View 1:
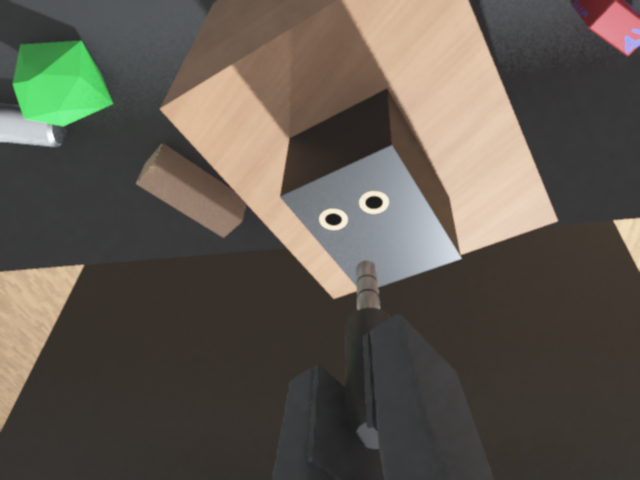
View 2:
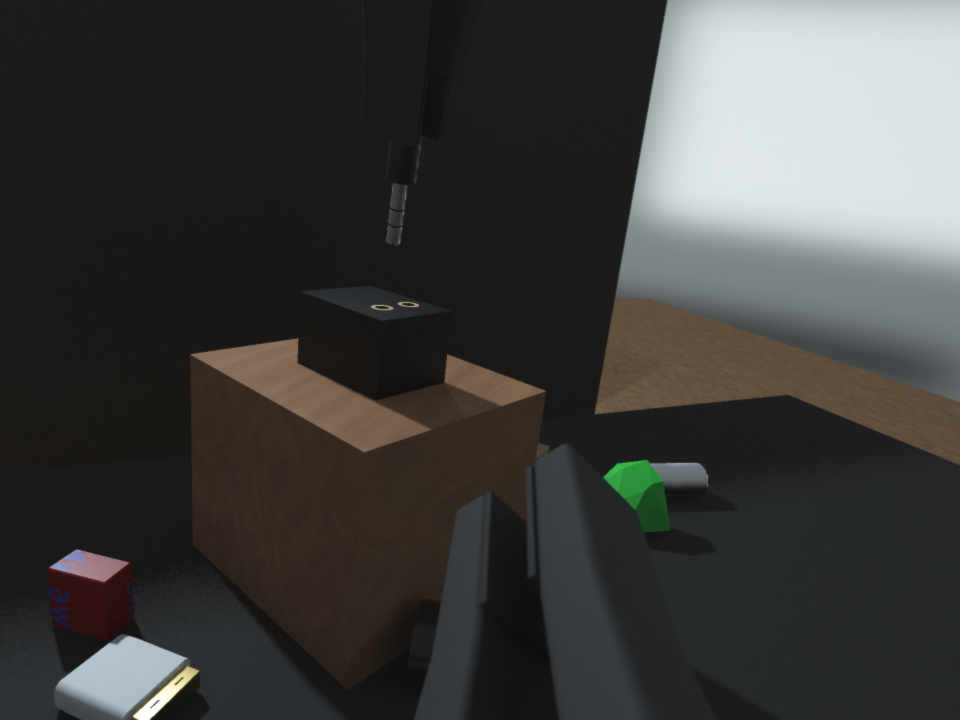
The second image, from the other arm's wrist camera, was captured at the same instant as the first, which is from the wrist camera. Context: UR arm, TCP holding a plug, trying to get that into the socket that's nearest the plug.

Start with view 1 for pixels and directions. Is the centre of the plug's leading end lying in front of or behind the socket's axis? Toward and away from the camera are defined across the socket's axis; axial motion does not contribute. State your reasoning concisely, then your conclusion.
View 1: tip at [366, 267], socket at [374, 202]
View 2: tip at [392, 243], socket at [382, 307]
Let g be the gap along the axis, d the offset away from view 1's camera, and s the offset to the right in view 1
s ≈ -3.2 mm
In view 1 it looks 20.4 mm out along the axis: 0.65 g + 0.76 d + 0.01 s = 20.4
In view 2 it looks 29.6 mm out along the axis: 0.97 g + 0.22 d - 0.06 s = 29.6
Solving: g = 30.0 mm, d = 1.2 mm
So: behind
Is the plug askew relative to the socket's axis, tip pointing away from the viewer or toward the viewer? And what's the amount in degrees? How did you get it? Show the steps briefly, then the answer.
Tip at [366, 267]
30 mm back along its center line: [369, 327]
If it were straight, that would be at [367, 348]
The difference has a component of 17.2 px toward the viewer
At about 2.13 px/mm, that's 17.2 / 2.13 = 8.1 mm
Its back end leans asin(8.1 / 30) = 16° that way, so its tip points away from the viewer
So: 16° away
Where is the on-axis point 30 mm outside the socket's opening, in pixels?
[376, 264]
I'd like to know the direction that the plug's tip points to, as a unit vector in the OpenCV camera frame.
[0.04, -0.49, 0.87]
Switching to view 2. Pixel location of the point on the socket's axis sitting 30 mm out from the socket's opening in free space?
[386, 243]
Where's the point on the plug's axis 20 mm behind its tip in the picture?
[398, 201]
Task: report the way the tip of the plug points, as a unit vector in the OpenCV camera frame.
[-0.19, 0.84, 0.51]
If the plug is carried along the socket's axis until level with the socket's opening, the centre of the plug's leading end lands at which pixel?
[388, 307]
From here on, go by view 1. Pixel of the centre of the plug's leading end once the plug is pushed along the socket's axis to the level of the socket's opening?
[365, 205]
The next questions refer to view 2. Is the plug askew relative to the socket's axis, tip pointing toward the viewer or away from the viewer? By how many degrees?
16° away
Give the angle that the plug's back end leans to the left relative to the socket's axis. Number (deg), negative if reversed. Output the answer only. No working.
-2
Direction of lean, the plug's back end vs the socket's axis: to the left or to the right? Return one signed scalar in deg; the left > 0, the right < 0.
-2
